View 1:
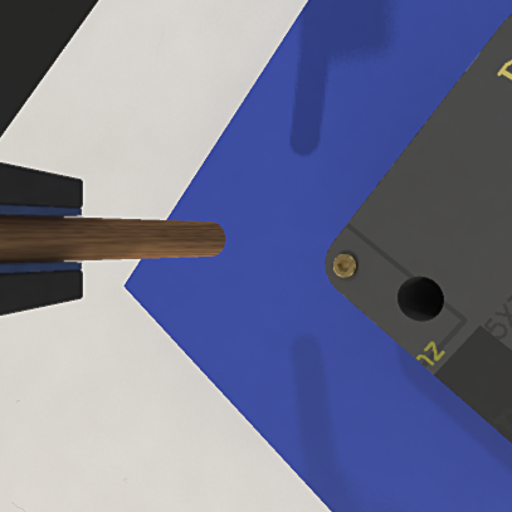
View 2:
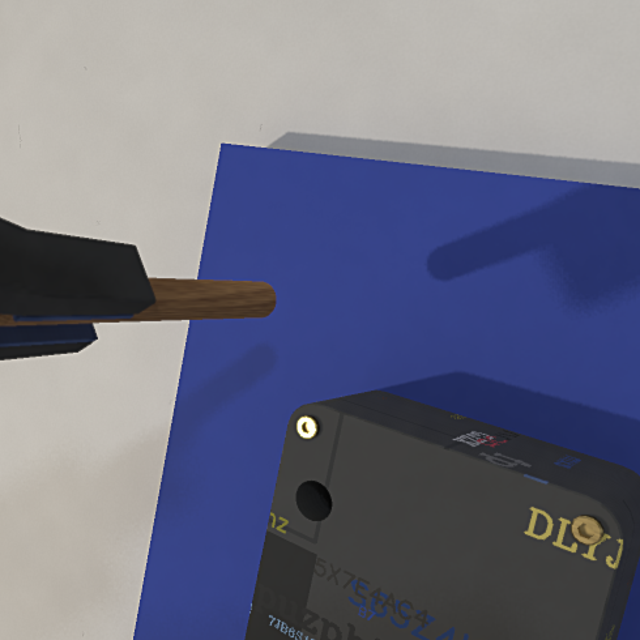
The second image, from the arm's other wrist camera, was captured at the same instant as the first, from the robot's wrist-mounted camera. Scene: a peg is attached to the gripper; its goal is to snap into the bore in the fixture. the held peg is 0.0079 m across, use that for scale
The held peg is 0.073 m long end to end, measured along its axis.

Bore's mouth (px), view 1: [420, 298]
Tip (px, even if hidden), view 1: [212, 238]
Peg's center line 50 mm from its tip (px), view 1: [59, 238]
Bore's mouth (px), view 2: [313, 500]
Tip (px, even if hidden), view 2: [262, 299]
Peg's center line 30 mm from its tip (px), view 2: [177, 299]
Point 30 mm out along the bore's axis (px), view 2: [235, 532]
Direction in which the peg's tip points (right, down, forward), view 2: [0.65, 0.00, 0.76]
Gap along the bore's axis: 7 mm
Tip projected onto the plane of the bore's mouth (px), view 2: [279, 299]
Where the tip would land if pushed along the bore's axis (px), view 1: [228, 238]
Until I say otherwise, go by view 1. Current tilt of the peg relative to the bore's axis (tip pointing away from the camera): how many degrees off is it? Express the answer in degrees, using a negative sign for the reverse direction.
0
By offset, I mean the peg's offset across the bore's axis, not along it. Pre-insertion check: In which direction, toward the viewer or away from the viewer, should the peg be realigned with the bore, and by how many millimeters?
Toward the viewer, 42 mm
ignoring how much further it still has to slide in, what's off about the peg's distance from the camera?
it's too far
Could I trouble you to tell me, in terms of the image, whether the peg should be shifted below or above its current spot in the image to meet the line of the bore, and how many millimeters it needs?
Below, 15 mm
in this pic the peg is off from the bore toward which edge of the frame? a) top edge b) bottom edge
a
